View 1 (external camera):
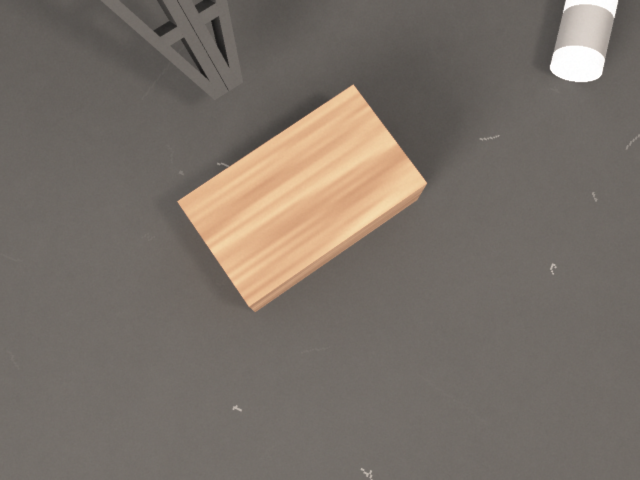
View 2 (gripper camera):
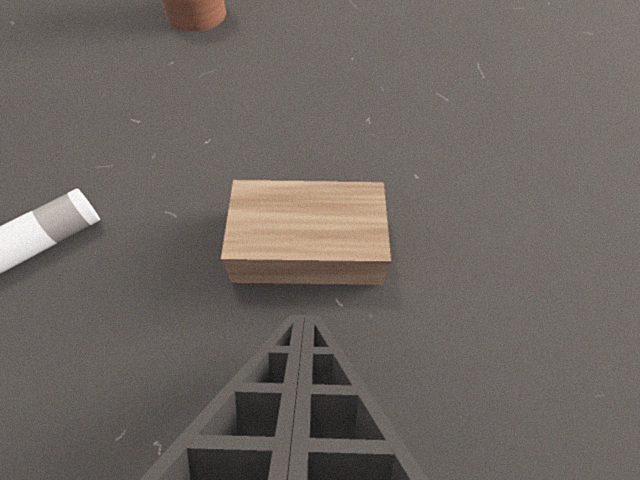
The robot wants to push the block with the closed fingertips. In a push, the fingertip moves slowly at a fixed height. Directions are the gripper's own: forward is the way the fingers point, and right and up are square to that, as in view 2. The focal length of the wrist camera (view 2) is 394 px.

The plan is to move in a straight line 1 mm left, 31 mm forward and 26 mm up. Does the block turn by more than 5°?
No
